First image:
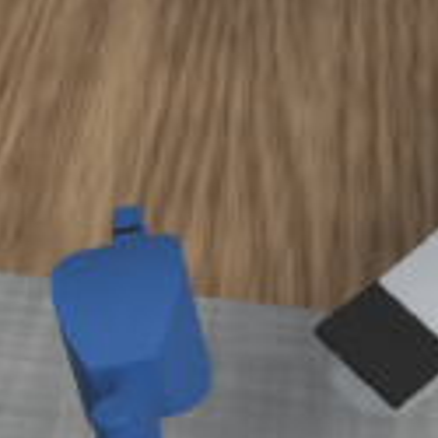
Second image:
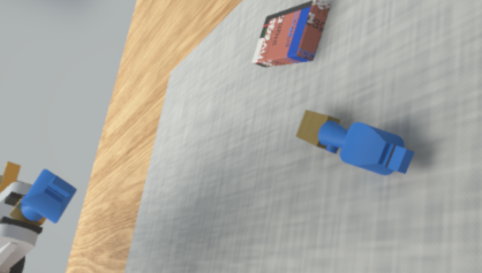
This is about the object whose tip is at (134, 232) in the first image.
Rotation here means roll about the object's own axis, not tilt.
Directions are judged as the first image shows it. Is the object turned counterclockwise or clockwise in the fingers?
Counterclockwise
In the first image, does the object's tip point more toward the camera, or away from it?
Away
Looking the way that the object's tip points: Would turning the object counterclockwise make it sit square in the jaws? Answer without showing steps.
No
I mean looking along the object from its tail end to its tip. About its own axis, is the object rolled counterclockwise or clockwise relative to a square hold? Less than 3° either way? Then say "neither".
Counterclockwise
